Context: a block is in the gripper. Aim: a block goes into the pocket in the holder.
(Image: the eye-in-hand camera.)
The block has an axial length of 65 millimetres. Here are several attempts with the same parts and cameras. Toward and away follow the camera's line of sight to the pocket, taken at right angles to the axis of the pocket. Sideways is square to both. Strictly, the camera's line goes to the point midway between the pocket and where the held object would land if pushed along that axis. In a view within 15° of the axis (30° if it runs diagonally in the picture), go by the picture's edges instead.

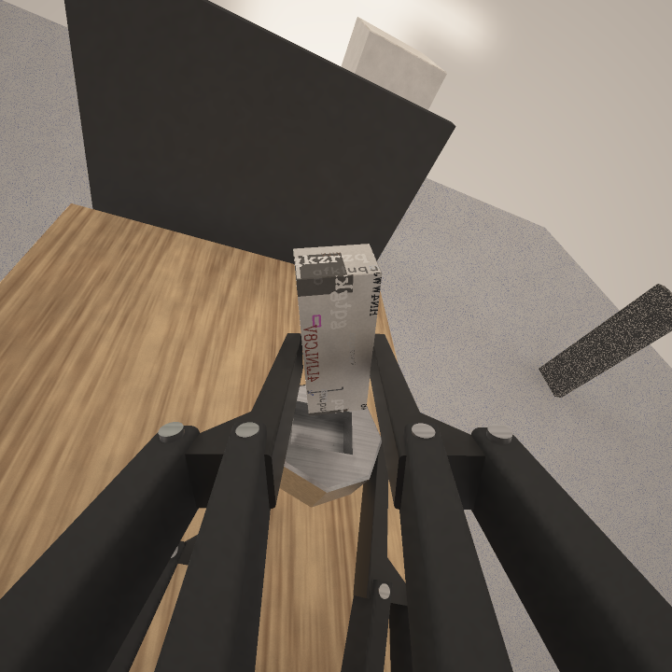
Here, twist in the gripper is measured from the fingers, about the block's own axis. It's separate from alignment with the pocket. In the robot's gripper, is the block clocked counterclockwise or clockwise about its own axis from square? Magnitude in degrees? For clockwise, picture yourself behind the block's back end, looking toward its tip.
Counterclockwise, 8°
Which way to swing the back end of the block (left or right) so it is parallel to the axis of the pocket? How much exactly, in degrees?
Right, 19°
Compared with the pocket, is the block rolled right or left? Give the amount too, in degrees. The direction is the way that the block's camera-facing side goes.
Right, 8°
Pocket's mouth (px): [323, 427]

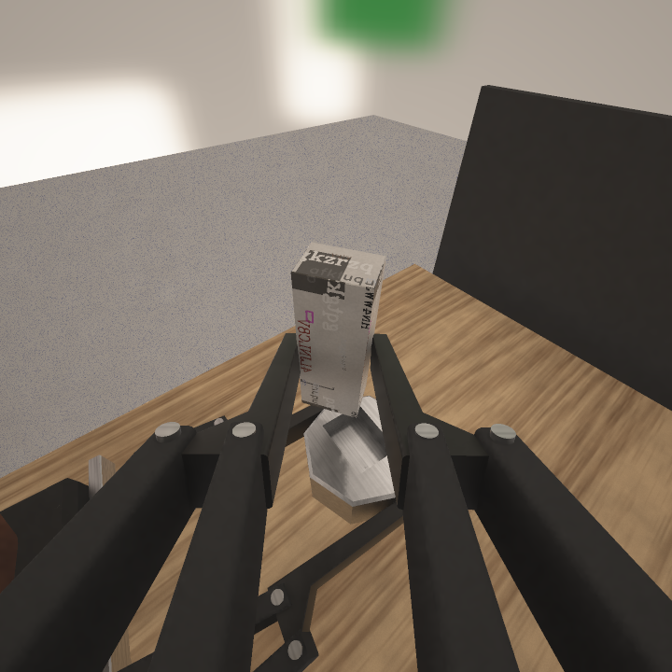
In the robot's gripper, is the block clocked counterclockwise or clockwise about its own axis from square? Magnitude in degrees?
Clockwise, 17°
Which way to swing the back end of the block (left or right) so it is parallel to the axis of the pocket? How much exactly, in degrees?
Left, 2°
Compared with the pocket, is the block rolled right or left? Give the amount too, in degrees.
Right, 39°
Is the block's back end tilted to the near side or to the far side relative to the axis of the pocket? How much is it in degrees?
Near side, 2°
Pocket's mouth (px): [358, 437]

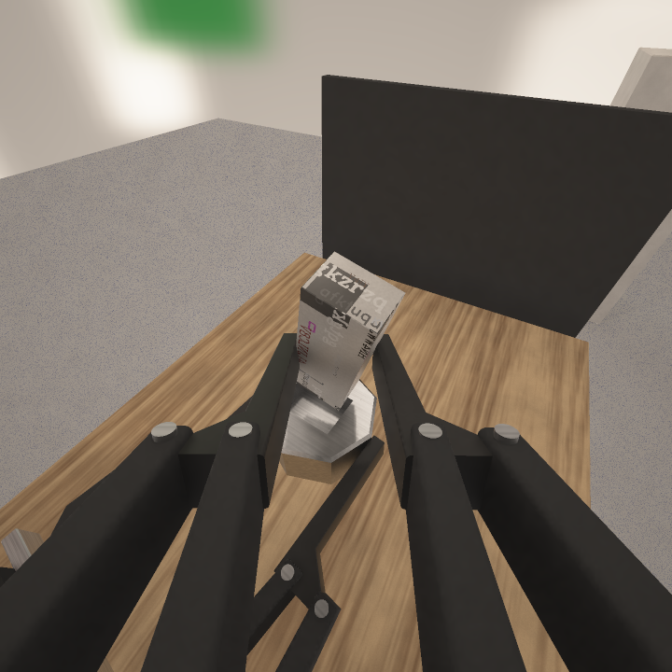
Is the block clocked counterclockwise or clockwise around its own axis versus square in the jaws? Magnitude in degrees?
Clockwise, 32°
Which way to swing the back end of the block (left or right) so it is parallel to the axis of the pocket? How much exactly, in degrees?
Left, 7°
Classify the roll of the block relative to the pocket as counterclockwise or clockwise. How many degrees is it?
Counterclockwise, 3°
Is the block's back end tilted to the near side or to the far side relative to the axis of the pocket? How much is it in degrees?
Near side, 17°
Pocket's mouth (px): [315, 402]

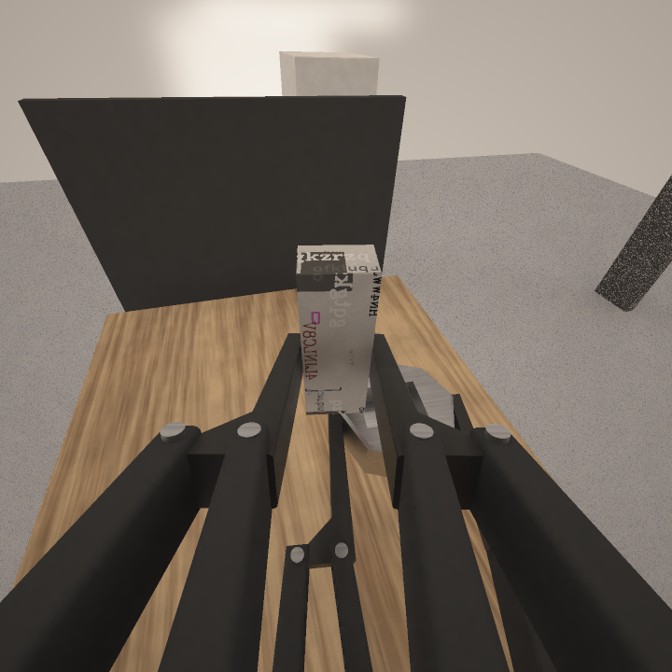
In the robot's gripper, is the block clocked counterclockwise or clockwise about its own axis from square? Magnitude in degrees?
Counterclockwise, 3°
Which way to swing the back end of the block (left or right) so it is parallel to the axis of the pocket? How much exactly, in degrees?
Left, 1°
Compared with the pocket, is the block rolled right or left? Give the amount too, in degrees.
Left, 7°
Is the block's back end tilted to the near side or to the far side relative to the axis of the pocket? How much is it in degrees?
0°
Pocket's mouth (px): [391, 403]

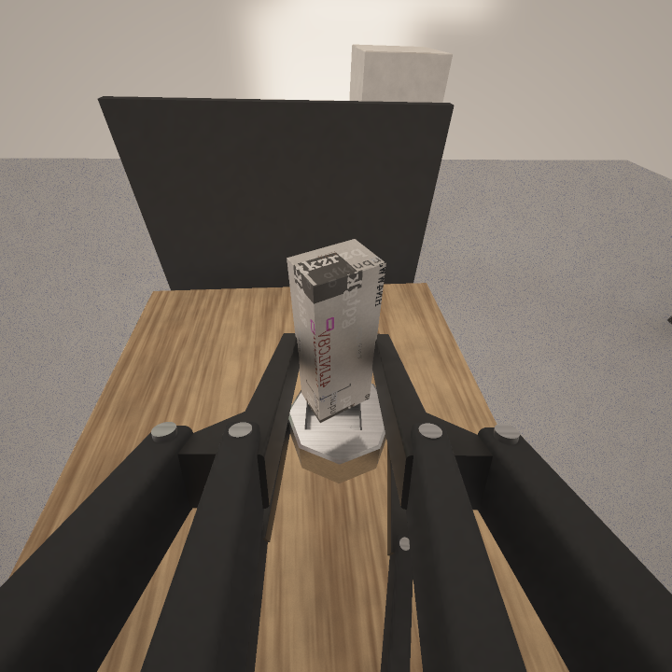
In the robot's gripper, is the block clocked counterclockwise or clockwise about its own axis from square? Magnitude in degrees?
Counterclockwise, 30°
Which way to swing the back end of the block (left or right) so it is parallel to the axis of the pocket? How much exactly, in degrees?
0°
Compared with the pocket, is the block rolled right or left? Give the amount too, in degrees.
Right, 30°
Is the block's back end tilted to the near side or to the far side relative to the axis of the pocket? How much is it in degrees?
0°
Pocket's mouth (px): [333, 411]

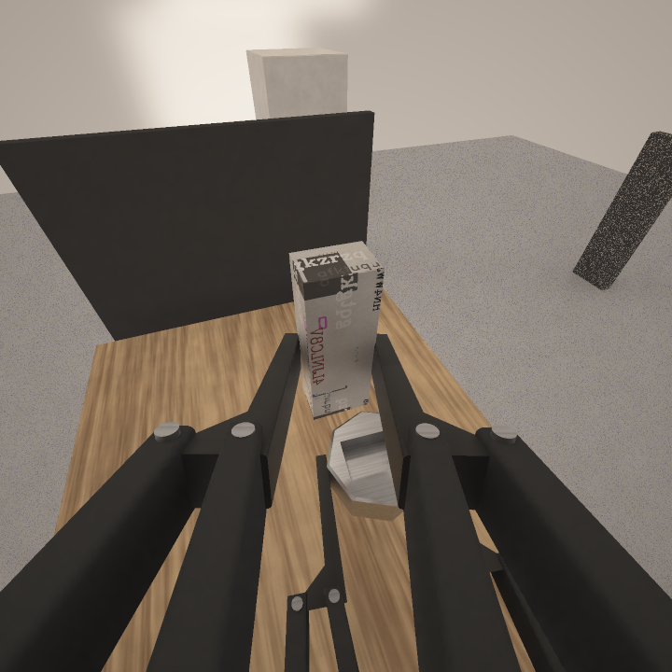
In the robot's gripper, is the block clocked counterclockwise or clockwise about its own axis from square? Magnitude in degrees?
Counterclockwise, 19°
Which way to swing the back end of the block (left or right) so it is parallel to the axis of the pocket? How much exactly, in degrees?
Left, 2°
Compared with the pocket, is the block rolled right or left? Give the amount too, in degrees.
Right, 5°
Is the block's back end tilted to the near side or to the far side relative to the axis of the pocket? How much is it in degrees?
0°
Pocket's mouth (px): [371, 453]

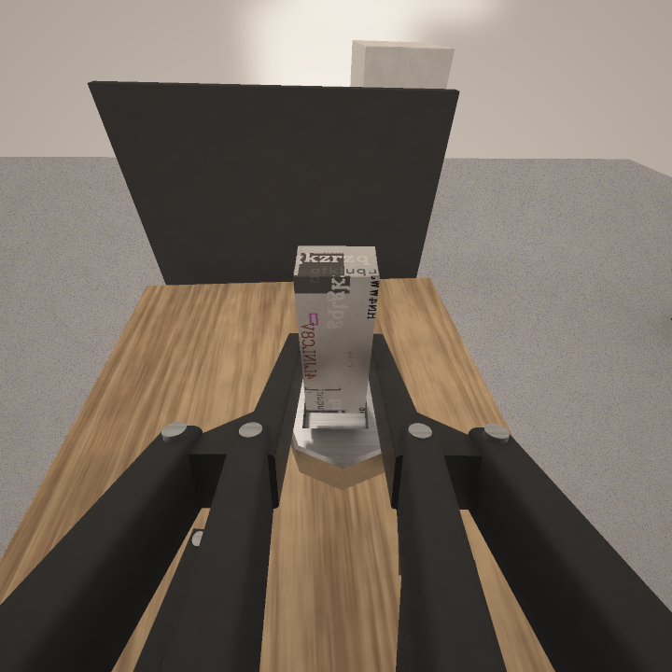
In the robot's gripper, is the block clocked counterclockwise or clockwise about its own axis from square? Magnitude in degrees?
0°
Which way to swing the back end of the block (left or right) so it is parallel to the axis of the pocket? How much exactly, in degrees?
0°
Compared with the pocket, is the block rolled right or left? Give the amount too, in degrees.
0°
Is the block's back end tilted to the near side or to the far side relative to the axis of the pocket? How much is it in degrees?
0°
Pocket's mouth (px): [335, 407]

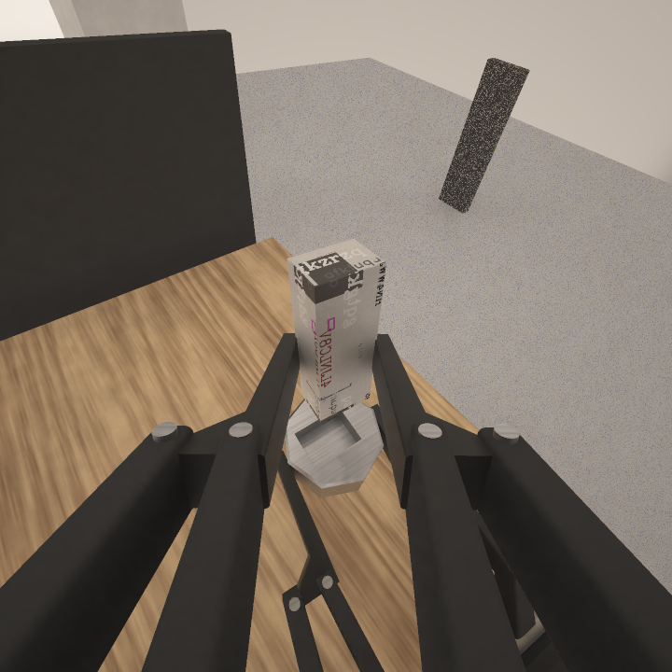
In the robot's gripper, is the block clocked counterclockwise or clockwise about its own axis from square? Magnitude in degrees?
Counterclockwise, 32°
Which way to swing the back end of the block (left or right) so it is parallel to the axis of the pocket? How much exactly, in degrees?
Right, 5°
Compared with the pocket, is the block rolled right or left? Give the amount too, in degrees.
Left, 3°
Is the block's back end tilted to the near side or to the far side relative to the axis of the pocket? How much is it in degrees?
Far side, 9°
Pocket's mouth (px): [328, 436]
